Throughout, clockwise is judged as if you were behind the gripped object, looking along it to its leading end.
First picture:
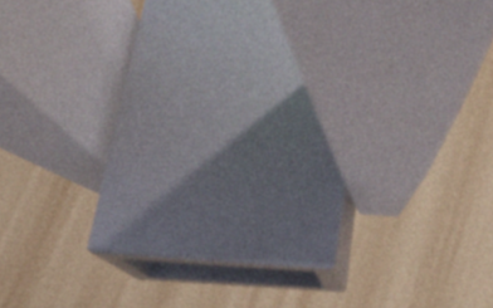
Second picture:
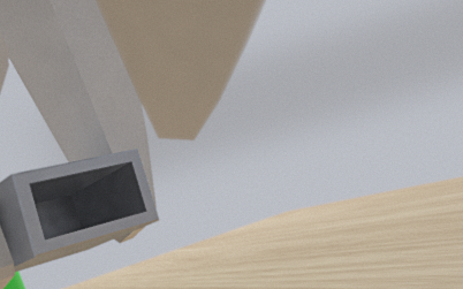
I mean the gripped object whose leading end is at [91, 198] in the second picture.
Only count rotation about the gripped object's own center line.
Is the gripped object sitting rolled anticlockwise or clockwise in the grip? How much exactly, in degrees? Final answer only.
4.3° anticlockwise

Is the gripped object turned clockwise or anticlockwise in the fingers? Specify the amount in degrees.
4.3° anticlockwise
